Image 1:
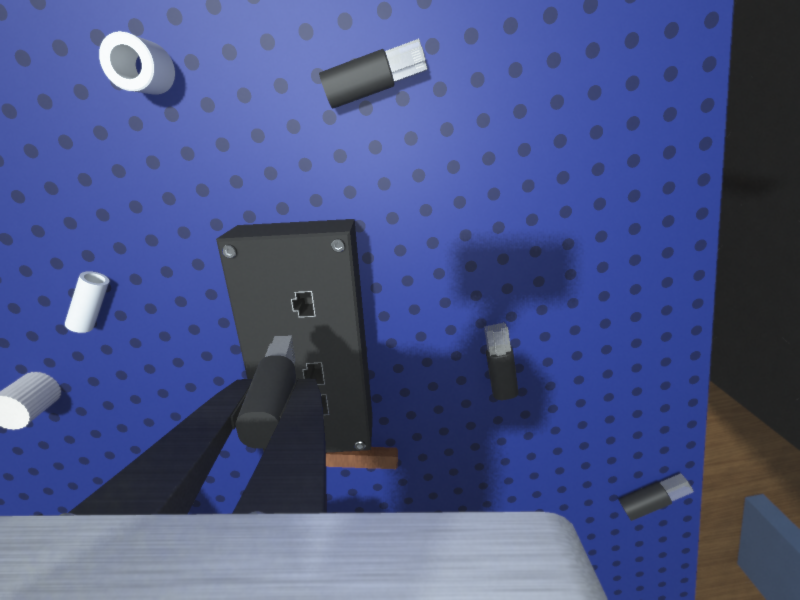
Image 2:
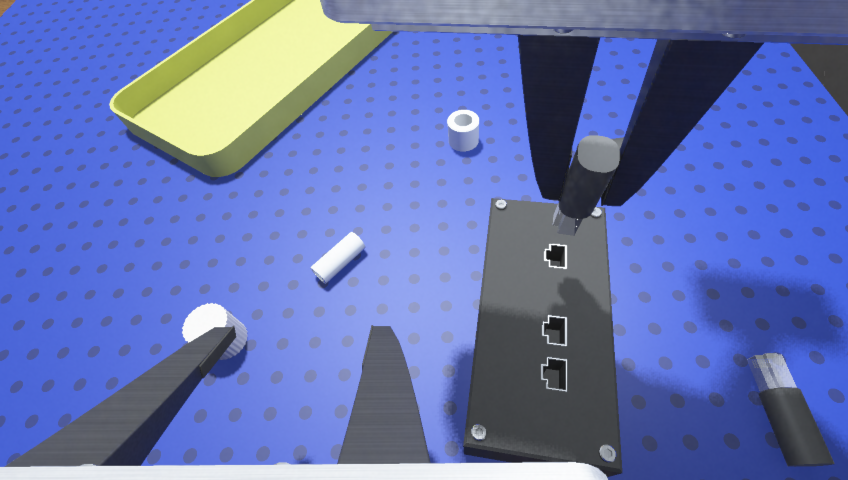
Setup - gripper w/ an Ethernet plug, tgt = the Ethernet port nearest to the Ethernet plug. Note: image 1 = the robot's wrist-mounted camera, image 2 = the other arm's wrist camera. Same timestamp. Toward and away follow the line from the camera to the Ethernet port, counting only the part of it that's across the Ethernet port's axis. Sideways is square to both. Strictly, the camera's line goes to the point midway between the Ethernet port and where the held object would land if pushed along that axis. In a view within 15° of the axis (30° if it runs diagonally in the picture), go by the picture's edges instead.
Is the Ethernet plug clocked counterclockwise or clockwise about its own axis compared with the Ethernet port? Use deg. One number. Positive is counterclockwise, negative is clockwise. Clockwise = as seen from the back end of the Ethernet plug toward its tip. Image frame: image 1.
-3

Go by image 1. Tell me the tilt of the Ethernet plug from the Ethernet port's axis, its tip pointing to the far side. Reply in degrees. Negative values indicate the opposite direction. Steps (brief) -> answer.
Tip at (285, 348)
30 mm back along its center line: (268, 399)
If it were straight, that would be at (264, 393)
The difference has a component of 4.3 px to the far side
At about 2.54 px/mm, that's 4.3 / 2.54 = 1.7 mm
Its back end leans asin(1.7 / 30) = 3° that way, so its tip points to the near side
Final answer: -3

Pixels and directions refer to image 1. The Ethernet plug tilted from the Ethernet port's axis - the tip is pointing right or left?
left

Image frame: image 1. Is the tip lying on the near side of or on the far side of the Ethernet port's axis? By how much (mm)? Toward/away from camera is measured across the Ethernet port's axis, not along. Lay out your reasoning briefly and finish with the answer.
Image 1: tip at (285, 348), Ethernet port at (305, 304)
Image 2: tip at (566, 222), Ethernet port at (557, 255)
Let g be the gap along the axis, d the offset away from image 1's camera, and s the offset to the right in image 1
s ≈ 0.2 mm
In image 1 it looks 18.8 mm out along the axis: 0.43 g + 0.9 d = 18.8
In image 2 it looks 14.0 mm out along the axis: 0.54 g - 0.81 d - 0.22 s = 14.0
Solving: g = 33.4 mm, d = 4.9 mm
Final answer: 4.9 mm to the far side
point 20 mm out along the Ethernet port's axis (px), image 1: (296, 323)
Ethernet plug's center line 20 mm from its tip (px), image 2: (579, 195)
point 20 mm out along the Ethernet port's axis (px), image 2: (565, 232)
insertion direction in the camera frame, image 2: [0.07, 0.54, 0.84]
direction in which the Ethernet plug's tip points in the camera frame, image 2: [0.05, 0.46, 0.89]
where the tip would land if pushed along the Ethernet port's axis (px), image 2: (552, 263)
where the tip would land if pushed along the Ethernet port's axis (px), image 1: (301, 313)
